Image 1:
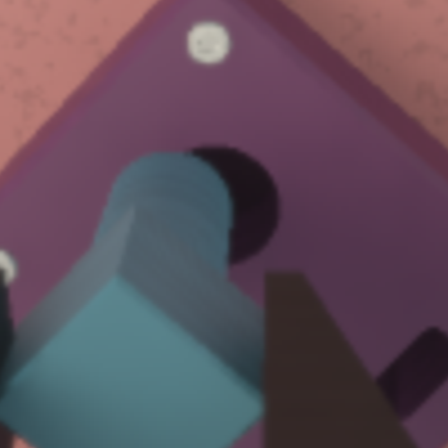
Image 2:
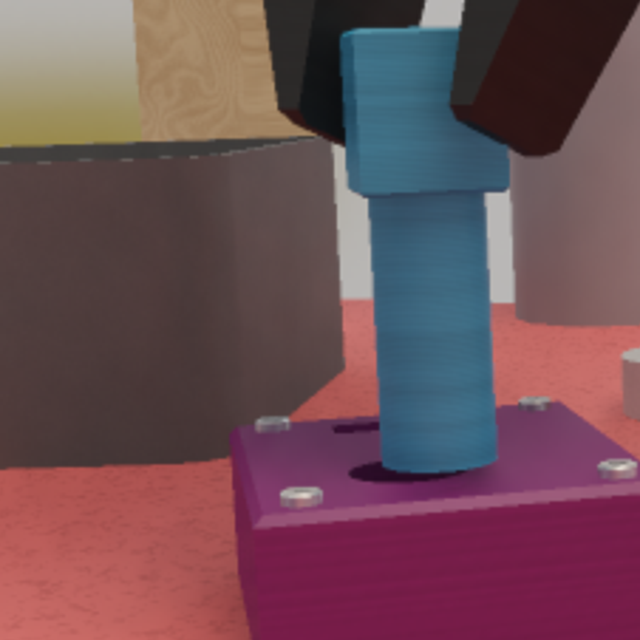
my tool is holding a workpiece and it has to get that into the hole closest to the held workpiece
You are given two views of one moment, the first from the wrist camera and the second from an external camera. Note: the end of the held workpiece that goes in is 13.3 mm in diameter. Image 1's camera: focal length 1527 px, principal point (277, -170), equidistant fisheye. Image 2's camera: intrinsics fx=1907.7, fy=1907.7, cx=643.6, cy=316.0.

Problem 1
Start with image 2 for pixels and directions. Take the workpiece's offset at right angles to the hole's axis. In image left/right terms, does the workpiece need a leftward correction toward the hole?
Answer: Yes
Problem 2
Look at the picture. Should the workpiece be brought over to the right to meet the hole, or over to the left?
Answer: left
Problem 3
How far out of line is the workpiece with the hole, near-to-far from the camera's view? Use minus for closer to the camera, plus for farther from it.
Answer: -3 mm
